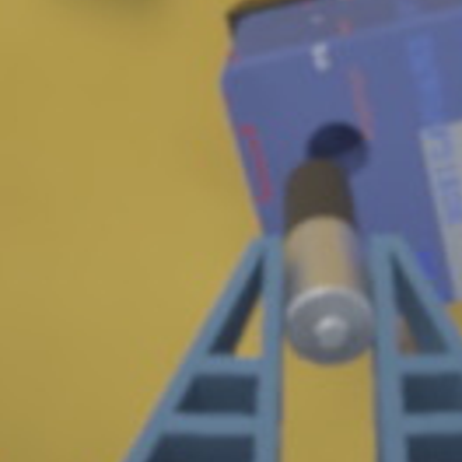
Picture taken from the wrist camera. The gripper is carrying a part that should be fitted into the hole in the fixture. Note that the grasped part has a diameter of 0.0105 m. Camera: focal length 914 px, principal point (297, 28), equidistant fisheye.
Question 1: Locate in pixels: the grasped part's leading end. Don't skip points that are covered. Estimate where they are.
(317, 189)

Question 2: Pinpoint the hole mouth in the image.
(337, 153)

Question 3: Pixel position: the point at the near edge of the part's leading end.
(316, 159)

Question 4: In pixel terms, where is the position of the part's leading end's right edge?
(349, 187)

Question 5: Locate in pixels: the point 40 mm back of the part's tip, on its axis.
(329, 313)

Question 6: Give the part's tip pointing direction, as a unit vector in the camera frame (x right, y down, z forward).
[-0.01, -0.20, 0.98]

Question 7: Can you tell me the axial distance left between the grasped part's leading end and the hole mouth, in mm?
32 mm

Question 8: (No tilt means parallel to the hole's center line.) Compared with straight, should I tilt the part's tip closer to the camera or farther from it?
Closer to the camera.

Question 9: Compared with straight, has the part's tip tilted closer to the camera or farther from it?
Farther from the camera.

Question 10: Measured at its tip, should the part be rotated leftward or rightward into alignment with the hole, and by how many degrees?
Rightward, 2°

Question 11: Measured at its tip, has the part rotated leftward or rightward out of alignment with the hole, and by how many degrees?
Leftward, 2°

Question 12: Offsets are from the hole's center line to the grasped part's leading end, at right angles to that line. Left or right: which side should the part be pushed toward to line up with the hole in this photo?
right

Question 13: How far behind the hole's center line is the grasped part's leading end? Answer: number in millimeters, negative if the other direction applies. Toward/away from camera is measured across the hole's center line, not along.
-6

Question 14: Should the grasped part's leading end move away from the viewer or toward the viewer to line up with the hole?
Away
